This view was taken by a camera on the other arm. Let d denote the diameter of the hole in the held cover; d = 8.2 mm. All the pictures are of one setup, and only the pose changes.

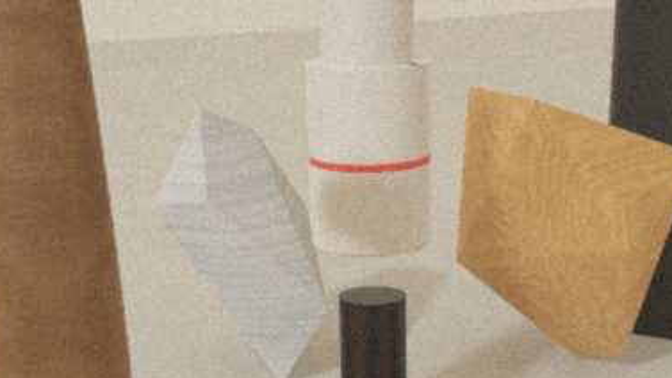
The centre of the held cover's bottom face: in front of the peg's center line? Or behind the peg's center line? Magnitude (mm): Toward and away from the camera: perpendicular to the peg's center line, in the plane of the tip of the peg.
0 mm

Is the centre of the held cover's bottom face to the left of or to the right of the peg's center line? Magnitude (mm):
0 mm

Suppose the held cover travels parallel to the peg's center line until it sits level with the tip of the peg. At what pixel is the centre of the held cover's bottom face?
(372,295)

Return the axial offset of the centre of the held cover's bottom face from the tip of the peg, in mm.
6 mm

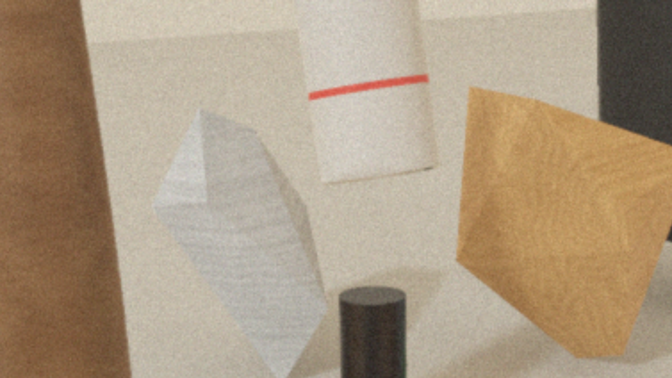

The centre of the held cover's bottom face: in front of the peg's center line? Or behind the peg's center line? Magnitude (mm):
behind, 1 mm

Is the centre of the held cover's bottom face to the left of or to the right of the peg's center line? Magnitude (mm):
right, 1 mm

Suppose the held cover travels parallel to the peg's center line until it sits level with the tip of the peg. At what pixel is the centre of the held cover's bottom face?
(382,291)

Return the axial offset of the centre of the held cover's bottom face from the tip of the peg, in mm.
13 mm

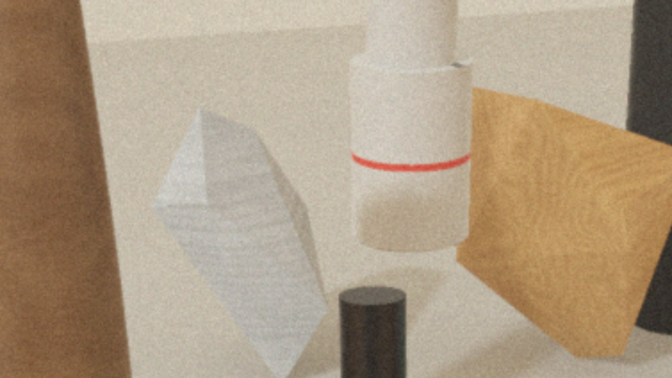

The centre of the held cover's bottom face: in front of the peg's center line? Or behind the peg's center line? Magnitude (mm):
behind, 4 mm

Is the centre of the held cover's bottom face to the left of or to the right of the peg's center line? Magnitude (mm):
right, 4 mm

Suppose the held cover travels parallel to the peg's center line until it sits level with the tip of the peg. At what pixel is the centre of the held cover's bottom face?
(410,284)

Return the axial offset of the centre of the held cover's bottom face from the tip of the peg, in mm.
6 mm

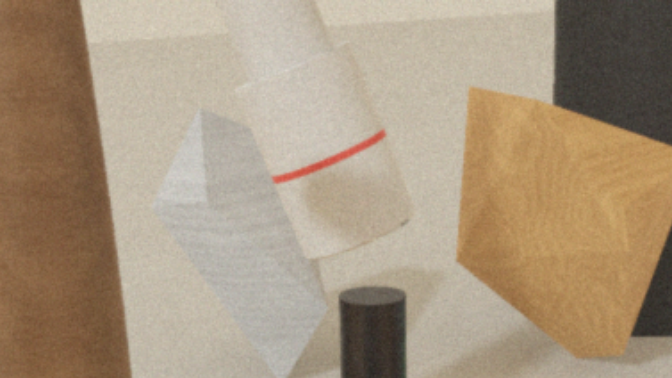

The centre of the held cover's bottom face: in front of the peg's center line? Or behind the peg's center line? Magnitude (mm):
in front, 1 mm

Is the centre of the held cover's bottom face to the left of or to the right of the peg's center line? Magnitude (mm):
left, 1 mm

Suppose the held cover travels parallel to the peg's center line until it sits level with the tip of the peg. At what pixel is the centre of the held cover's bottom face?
(362,298)

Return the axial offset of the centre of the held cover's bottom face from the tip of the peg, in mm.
7 mm

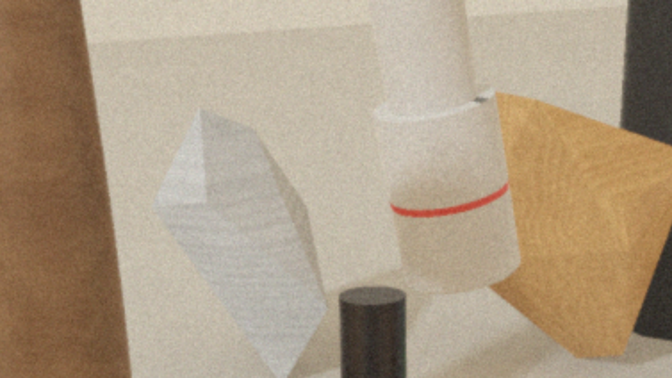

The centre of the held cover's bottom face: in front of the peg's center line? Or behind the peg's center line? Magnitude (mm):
behind, 2 mm

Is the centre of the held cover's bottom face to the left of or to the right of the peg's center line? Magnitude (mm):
right, 10 mm

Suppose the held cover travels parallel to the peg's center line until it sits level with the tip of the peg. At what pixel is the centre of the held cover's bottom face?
(462,290)

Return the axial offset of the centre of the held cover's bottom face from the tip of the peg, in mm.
2 mm
